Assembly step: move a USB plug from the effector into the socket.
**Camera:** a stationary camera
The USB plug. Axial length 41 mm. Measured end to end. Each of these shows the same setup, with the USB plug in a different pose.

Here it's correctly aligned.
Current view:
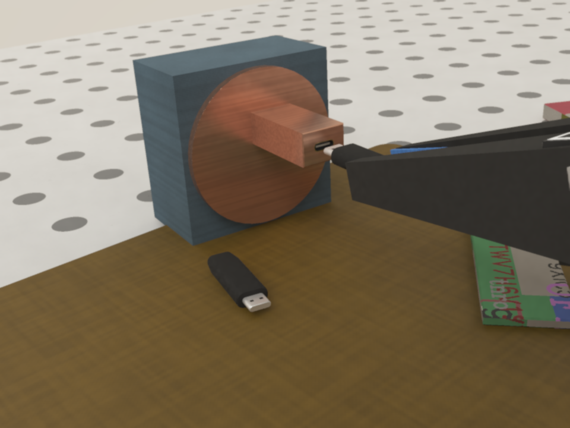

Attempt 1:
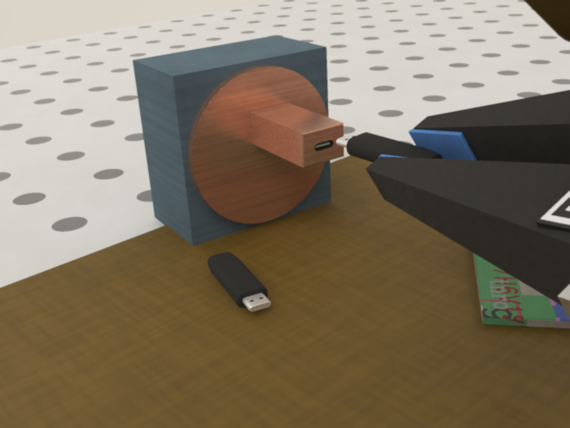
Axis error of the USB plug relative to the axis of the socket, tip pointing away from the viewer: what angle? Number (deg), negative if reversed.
-7
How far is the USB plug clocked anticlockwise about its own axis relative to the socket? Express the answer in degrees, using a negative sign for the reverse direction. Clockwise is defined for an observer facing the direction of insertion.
3
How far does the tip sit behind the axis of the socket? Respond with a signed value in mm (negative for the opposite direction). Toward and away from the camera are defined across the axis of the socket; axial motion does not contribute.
-2.4
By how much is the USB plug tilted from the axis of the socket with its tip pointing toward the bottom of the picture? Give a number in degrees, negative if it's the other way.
4
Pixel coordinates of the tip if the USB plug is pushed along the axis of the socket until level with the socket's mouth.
(324, 131)

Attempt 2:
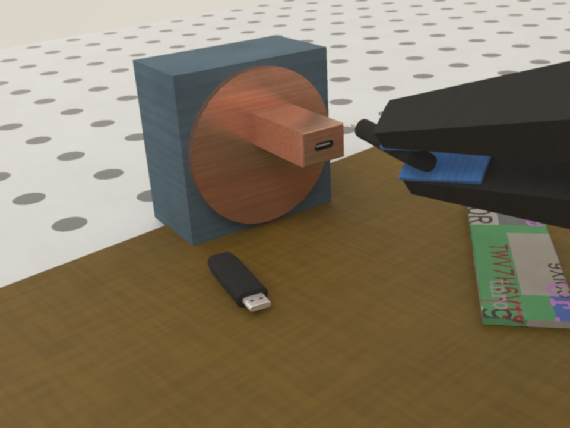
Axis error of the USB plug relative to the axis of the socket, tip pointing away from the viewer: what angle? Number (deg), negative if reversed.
11
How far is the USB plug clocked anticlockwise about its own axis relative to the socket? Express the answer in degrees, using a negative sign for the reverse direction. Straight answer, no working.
-33
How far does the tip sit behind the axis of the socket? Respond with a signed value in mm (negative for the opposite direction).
-8.1
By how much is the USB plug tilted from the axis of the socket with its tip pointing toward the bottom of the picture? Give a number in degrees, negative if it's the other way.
-4
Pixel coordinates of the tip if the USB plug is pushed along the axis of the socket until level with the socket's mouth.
(318, 112)

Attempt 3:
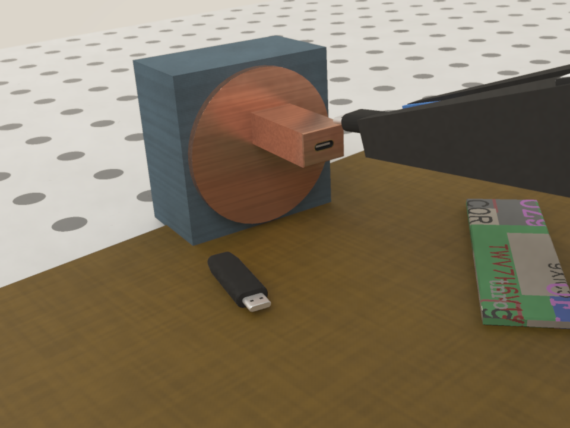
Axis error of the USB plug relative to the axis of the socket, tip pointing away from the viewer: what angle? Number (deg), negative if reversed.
2
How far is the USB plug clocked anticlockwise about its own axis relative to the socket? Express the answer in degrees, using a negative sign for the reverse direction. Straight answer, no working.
3
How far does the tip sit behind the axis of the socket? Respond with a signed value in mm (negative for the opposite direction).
0.5
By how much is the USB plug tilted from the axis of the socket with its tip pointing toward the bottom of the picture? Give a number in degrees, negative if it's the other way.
7
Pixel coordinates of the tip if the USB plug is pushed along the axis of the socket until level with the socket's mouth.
(336, 116)

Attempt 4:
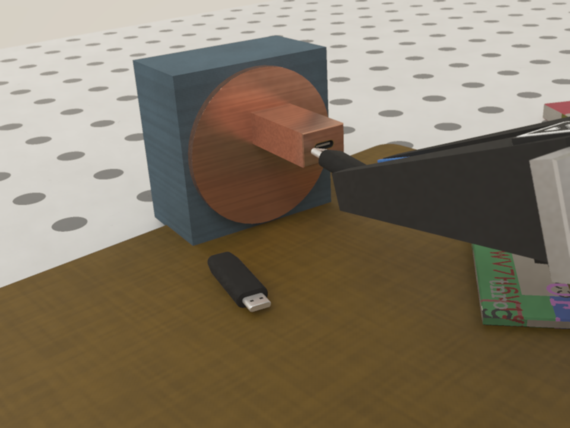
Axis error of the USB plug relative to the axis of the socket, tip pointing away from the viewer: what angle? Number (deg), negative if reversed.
-4
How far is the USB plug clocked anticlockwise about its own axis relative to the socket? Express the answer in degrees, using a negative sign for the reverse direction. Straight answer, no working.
-18
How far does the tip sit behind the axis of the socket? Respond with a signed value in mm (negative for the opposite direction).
-4.7
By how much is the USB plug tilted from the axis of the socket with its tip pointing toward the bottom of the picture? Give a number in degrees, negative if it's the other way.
-5
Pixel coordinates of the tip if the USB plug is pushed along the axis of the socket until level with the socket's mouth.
(312, 148)

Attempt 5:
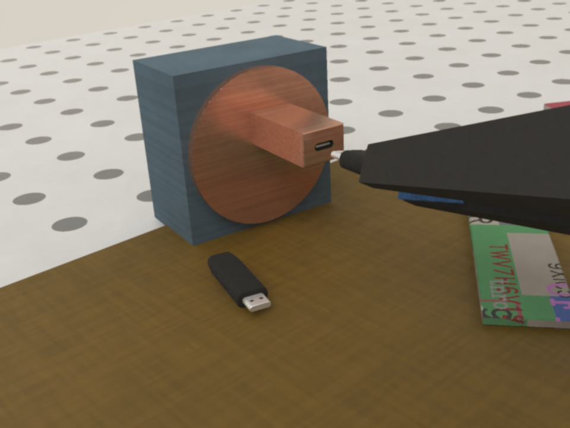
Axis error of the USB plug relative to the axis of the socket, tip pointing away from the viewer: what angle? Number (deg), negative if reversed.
-1
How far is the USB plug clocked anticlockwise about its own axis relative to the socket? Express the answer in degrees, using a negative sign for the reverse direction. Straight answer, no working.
-12
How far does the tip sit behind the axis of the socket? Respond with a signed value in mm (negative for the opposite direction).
-1.5
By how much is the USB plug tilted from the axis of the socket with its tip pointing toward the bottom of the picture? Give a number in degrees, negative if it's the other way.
2
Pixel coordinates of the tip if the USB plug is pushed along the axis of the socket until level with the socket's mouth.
(320, 146)

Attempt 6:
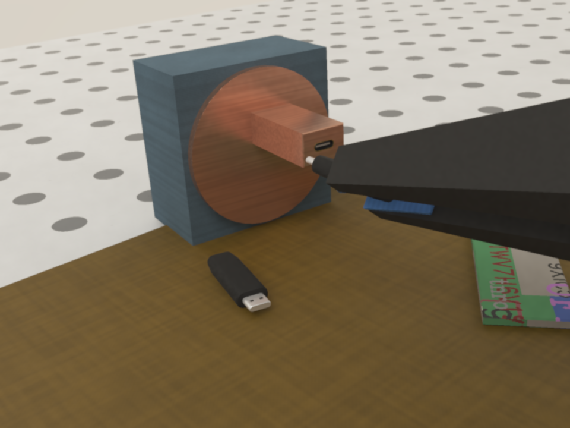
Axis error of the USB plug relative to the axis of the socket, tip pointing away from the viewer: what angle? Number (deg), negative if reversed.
4
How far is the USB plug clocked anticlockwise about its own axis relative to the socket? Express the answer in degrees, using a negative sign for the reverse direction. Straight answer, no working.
-27
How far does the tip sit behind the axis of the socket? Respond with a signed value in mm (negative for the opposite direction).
-10.7
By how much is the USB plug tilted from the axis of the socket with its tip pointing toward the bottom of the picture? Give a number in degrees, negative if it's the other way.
0
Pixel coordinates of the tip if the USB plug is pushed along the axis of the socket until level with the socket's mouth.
(296, 153)

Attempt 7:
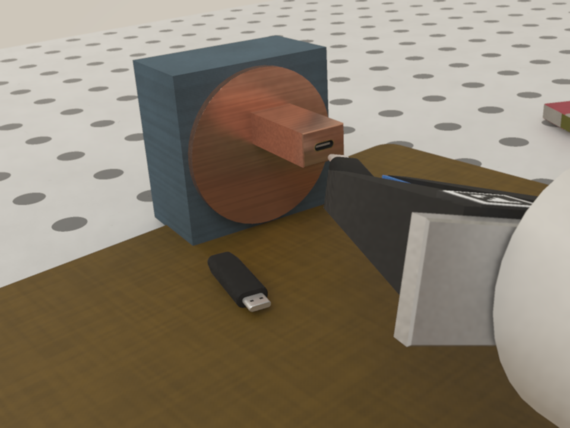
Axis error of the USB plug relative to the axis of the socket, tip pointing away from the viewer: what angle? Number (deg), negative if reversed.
13
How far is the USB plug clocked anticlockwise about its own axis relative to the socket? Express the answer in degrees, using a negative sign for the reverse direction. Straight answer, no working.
-13
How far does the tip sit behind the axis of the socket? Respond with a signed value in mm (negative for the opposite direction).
2.2
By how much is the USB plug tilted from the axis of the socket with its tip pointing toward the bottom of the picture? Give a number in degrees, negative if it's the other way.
-13
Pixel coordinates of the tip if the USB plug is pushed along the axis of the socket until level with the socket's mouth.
(325, 152)
